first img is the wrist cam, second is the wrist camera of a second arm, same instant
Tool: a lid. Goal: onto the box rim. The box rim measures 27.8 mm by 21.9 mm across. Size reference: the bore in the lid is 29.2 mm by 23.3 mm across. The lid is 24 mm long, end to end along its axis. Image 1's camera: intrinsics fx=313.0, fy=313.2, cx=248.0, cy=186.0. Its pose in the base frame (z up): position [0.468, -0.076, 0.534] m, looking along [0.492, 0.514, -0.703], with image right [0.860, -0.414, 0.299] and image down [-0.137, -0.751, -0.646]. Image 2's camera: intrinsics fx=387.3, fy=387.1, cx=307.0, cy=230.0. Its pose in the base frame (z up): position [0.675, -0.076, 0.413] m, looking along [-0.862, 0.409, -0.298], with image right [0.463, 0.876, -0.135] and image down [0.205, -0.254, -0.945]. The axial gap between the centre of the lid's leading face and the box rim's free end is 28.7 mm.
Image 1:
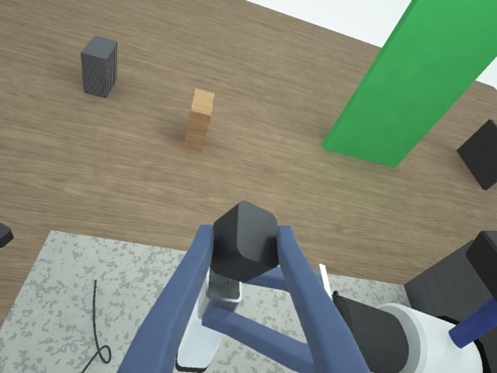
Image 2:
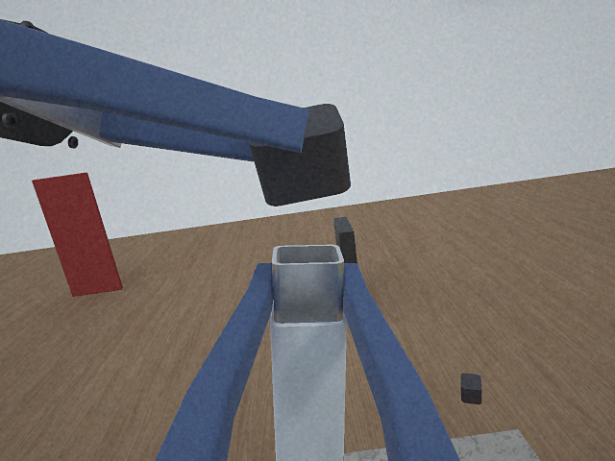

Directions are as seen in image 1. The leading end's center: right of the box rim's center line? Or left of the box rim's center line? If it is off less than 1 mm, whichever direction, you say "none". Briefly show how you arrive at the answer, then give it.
Leading end at [231, 250], box rim at [224, 279]
Gap along the axis ≈ 28.7 mm
Pushed straight on, it lands at [219, 279]
Its miss has a component of 5.0 px left
Scale that way ≈ 1.64 px/mm
Offset = 5.0 / 1.64 = 3.0 mm
Answer: left
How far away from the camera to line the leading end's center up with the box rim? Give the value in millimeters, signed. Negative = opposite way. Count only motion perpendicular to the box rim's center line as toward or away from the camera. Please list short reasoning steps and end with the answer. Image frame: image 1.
Image 1: leading end at [231, 250], box rim at [224, 279]
Image 2: leading end at [305, 182], box rim at [307, 254]
Let g be the gap along the axis, d the offset away from image 1's camera, and s the offset to the right in image 1
s ≈ -3.1 mm
In image 1 it looks 15.6 mm out along the axis: 0.58 g + 0.82 d + 0.01 s = 15.6
In image 2 it looks 28.0 mm out along the axis: 0.94 g - 0.1 d - 0.33 s = 28.0
Solving: g = 28.6 mm, d = -1.2 mm
Answer: 1.2
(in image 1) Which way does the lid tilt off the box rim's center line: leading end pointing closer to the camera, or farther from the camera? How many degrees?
farther, 3°
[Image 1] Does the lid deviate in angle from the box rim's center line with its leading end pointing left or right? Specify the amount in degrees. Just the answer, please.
left, 23°
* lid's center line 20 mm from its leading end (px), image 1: [253, 236]
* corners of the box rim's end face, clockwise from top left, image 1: [208, 258], [241, 263], [242, 302], [205, 298]
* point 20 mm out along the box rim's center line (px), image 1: [232, 260]
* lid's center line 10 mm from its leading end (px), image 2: [301, 159]
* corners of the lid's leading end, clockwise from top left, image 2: [264, 173], [341, 158], [353, 191], [265, 209]
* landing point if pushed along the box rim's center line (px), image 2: [306, 251]
